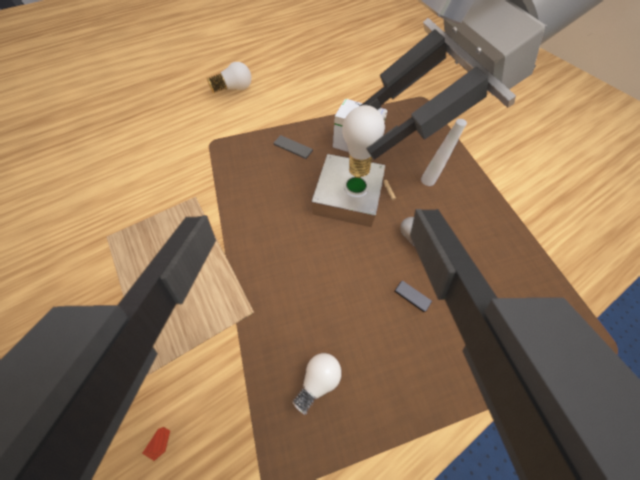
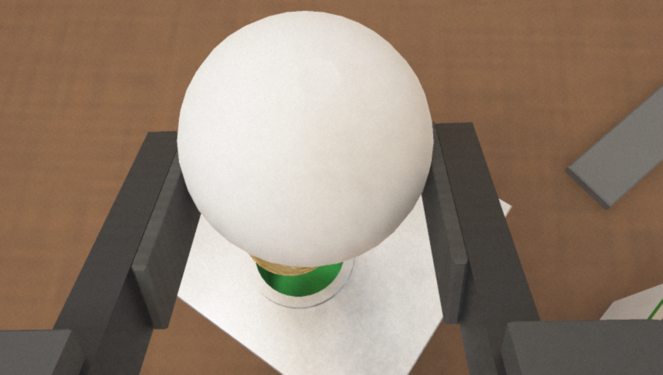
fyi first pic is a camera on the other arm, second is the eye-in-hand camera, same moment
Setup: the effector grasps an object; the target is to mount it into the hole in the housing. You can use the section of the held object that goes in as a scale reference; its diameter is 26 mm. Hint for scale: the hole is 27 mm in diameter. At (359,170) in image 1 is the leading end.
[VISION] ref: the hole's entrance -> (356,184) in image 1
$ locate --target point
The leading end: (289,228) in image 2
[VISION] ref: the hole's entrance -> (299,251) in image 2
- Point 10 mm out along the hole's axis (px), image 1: (357,179)
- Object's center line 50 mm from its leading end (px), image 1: (362,131)
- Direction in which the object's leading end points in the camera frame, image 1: [0.06, 0.58, 0.81]
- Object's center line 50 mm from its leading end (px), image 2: (305,149)
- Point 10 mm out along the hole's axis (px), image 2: (296,243)
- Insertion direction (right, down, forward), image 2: [0.04, 0.34, 0.94]
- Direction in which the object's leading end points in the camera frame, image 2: [-0.12, 0.34, 0.93]
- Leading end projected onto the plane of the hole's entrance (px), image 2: (299,252)
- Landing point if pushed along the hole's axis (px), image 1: (356,184)
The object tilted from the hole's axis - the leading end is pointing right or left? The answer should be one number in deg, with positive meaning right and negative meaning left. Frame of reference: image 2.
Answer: -9
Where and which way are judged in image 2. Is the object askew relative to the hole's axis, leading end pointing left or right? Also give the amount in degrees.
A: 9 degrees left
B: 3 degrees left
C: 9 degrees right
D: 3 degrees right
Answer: A
